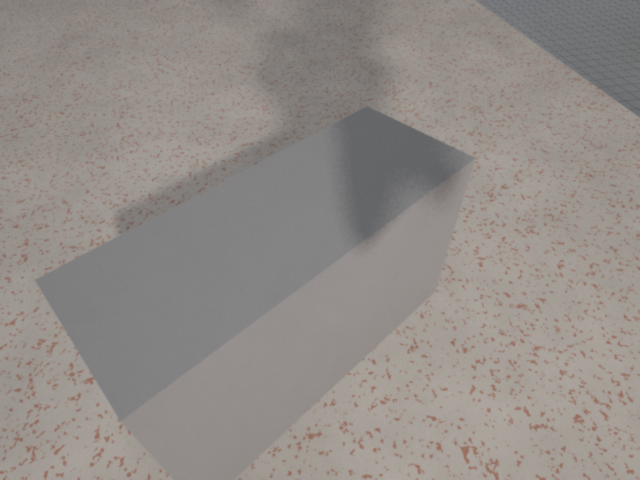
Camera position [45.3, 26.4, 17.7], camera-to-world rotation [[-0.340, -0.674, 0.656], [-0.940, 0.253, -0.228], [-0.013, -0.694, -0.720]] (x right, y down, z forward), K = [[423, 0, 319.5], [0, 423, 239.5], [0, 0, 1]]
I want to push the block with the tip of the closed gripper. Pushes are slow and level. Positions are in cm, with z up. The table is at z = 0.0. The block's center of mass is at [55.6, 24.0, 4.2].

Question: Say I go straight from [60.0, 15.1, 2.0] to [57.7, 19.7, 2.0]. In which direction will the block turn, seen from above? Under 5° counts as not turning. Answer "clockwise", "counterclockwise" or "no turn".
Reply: no turn
